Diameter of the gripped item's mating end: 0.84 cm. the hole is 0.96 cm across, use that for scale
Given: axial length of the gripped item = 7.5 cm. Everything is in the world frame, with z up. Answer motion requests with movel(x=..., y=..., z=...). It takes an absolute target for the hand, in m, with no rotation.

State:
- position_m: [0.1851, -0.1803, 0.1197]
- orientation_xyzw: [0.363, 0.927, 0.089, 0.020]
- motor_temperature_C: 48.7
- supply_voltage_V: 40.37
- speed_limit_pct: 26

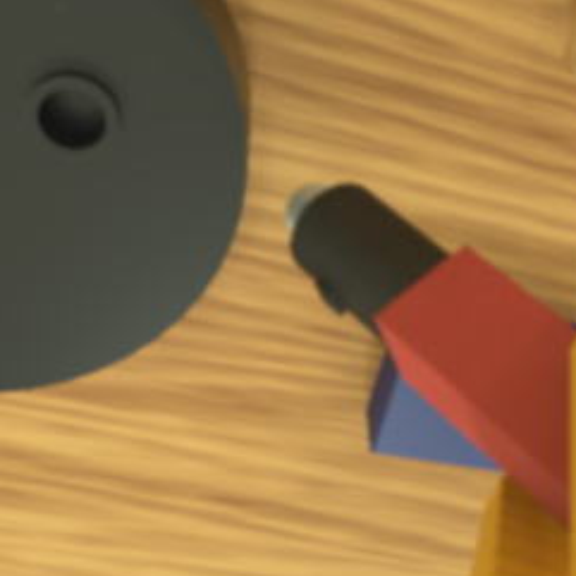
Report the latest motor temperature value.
48.7 C

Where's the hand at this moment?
[0.1851, -0.1803, 0.1197]

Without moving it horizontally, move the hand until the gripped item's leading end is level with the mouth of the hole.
movel(x=0.1851, y=-0.1803, z=0.1087)
